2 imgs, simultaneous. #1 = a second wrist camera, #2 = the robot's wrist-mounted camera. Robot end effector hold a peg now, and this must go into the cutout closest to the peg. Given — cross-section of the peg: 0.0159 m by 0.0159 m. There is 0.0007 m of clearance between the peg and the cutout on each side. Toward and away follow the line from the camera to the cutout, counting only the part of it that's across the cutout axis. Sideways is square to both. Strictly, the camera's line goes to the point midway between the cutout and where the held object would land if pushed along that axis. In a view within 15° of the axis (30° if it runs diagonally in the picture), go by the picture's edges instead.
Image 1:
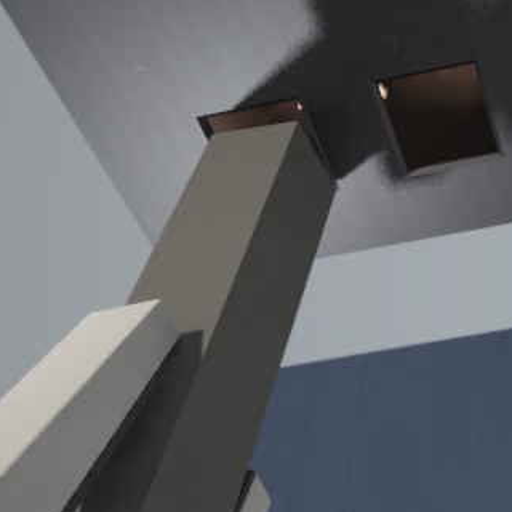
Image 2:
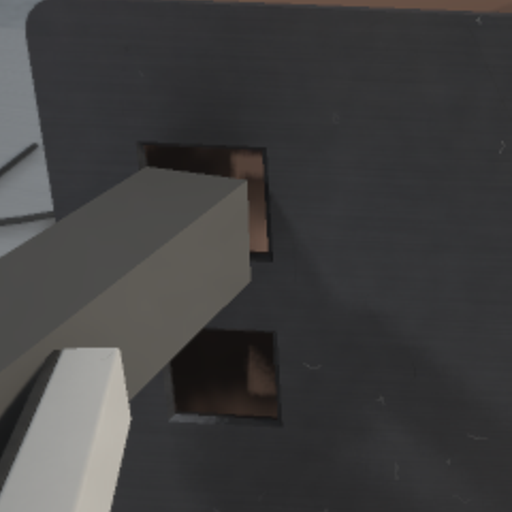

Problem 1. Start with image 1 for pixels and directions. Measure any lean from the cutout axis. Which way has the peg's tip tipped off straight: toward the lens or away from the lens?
Toward the lens, by 12°.
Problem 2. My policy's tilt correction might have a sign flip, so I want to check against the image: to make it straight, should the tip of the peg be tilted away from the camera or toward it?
The tip should be tilted away from the camera.
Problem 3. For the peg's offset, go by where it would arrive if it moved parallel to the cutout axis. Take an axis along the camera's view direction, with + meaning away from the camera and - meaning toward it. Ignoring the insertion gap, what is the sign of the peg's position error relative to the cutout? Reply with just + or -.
-
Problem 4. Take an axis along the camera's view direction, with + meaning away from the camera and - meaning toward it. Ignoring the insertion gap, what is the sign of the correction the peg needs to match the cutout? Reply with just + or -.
+
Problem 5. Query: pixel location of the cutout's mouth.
(270, 154)
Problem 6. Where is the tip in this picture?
(277, 159)
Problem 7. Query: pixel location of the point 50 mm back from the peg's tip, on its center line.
(179, 401)
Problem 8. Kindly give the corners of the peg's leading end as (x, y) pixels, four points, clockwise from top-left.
(220, 134), (296, 122), (331, 184), (260, 194)
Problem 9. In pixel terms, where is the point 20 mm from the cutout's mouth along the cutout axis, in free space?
(235, 213)
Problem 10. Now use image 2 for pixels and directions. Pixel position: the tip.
(201, 222)
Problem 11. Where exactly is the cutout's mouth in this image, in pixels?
(206, 203)
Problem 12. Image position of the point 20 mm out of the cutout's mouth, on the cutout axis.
(165, 272)
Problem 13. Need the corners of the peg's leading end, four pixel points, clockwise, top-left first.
(154, 170), (244, 182), (247, 272), (160, 259)
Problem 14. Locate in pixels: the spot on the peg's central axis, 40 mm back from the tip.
(35, 352)
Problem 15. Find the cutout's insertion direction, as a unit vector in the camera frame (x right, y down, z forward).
[0.06, -0.44, 0.89]
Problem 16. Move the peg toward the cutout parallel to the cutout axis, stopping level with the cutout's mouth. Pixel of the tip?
(205, 215)
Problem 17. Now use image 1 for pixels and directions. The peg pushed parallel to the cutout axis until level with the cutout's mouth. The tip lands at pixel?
(280, 154)
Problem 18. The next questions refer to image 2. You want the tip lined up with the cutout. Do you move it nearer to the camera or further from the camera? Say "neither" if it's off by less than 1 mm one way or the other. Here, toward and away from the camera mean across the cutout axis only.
Nearer
